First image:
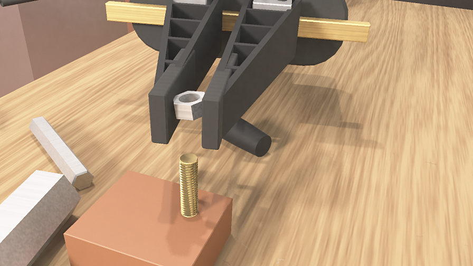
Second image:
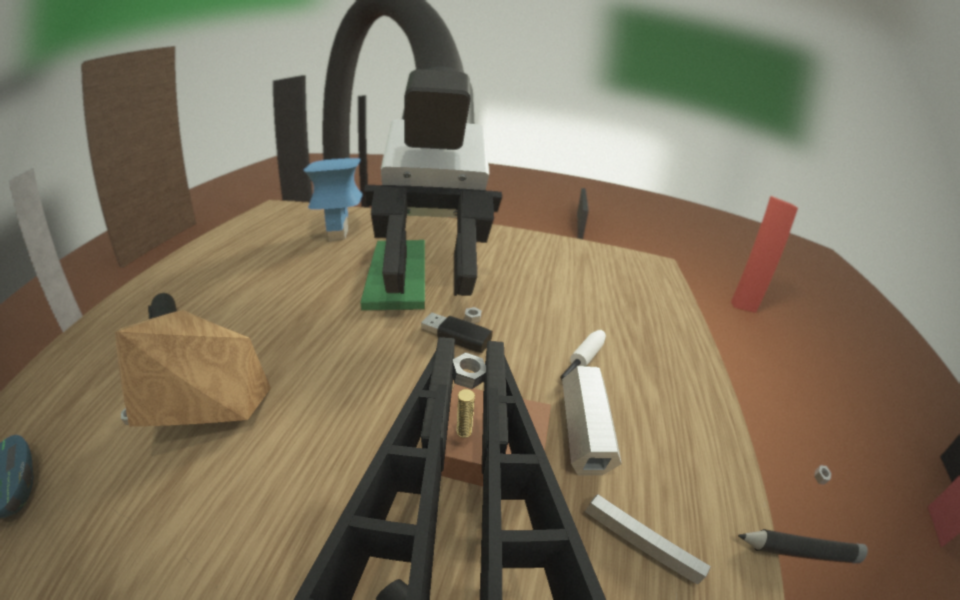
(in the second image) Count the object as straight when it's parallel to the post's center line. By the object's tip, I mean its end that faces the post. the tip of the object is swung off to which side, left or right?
left

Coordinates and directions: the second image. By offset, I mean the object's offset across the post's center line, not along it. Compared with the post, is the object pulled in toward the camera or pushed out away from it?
Pulled in

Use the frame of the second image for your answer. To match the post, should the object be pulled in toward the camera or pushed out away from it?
Pushed out
